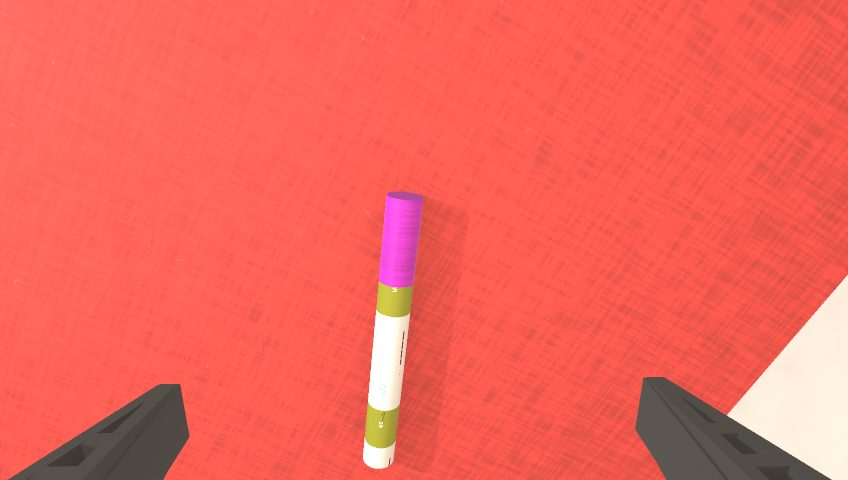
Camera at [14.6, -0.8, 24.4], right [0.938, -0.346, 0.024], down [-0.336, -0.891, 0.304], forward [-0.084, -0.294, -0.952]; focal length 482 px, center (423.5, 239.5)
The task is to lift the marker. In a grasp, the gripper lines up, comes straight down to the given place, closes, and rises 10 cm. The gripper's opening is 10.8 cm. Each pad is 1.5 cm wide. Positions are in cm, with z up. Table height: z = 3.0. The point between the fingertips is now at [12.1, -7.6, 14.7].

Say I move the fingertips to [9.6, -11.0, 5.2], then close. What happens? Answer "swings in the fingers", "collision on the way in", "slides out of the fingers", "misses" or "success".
misses

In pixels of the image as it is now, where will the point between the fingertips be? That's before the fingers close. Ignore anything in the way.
[388, 350]
